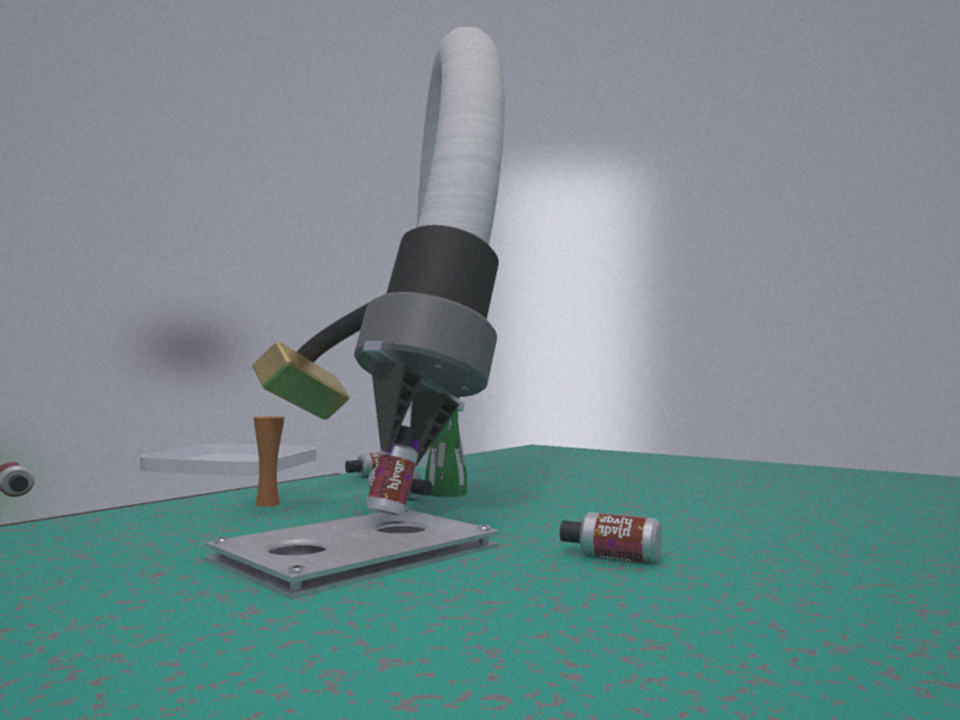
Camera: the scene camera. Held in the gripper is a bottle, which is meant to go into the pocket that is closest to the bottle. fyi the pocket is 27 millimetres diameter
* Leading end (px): (384, 511)
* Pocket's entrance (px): (401, 527)
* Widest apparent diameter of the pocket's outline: 50 px
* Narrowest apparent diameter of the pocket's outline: 11 px
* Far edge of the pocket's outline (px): (401, 521)
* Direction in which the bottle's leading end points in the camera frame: [-0.20, 0.92, -0.33]
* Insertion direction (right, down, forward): [-0.01, 1.00, -0.01]
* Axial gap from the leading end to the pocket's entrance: 6 mm
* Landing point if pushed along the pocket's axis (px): (384, 521)
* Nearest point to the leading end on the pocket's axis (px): (401, 516)
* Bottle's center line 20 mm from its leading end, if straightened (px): (384, 476)

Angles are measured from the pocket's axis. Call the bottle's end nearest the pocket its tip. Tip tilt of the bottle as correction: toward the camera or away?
As correction, the tip should be tilted 17° away from the camera.

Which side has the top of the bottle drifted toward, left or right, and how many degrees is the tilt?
Right, 13°

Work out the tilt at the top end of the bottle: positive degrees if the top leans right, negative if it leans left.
+13°

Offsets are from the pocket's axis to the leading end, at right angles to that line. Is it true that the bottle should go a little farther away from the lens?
No
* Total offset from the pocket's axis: 17 mm
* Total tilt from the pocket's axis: 21°
